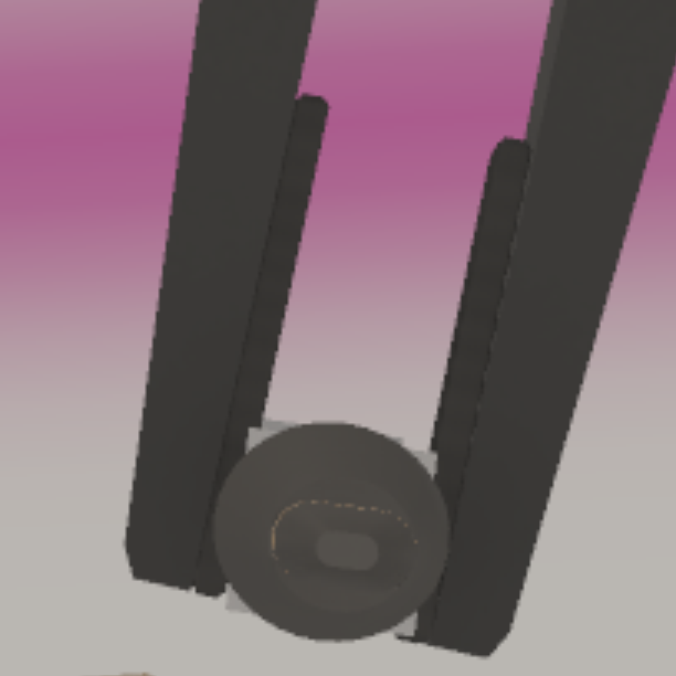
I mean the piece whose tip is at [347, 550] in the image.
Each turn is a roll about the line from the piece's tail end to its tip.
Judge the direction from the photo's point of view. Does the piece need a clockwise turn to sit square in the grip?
Yes

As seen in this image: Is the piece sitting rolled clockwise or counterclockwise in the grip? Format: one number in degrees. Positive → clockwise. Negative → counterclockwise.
-5

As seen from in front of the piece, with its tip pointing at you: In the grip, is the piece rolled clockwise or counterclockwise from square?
Counterclockwise
